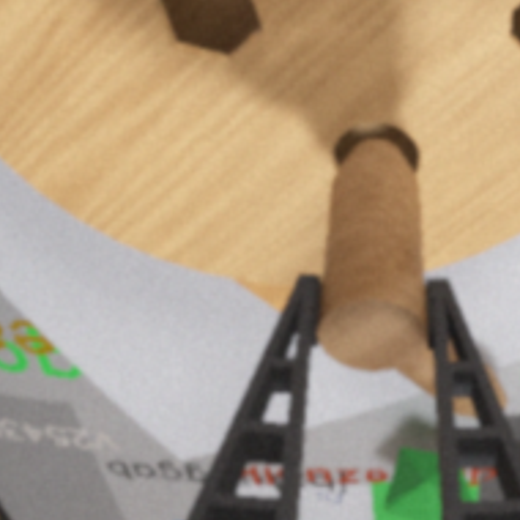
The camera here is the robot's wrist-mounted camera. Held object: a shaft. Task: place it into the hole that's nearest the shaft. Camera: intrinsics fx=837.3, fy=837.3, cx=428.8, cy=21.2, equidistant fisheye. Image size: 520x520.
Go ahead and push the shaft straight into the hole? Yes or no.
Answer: Yes. It's lined up and straight, so push it straight in.
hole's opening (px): (376, 159)
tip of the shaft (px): (376, 159)
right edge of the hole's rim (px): (420, 160)
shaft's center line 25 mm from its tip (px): (374, 230)
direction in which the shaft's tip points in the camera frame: [-0.04, -0.45, 0.89]
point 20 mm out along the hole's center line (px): (374, 214)
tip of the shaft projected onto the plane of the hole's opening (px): (376, 158)
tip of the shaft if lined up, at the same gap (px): (376, 160)
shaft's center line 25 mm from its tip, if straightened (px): (374, 230)
